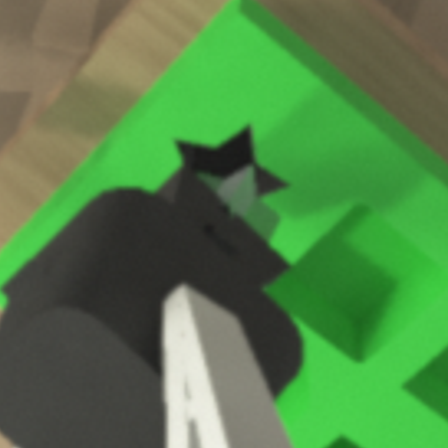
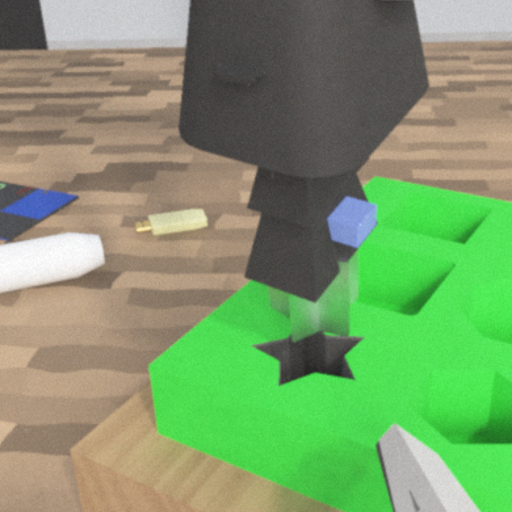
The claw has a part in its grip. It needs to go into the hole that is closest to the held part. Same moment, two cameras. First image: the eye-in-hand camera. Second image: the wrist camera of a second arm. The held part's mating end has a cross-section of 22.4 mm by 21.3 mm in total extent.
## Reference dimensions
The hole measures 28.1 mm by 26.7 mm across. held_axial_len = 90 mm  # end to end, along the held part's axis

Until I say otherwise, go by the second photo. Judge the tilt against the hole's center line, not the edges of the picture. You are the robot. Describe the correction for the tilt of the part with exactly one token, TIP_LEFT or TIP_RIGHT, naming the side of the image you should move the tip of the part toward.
TIP_LEFT

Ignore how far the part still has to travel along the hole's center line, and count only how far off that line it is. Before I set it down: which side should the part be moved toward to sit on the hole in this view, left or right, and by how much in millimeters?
Left, 1.5 millimeters

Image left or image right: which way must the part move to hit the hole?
Image left

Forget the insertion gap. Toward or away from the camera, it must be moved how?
Toward the camera

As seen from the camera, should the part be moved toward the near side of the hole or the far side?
near

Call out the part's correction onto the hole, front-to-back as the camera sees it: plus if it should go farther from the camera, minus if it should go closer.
-2.4 mm

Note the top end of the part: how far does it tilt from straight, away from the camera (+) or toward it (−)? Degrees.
-12°
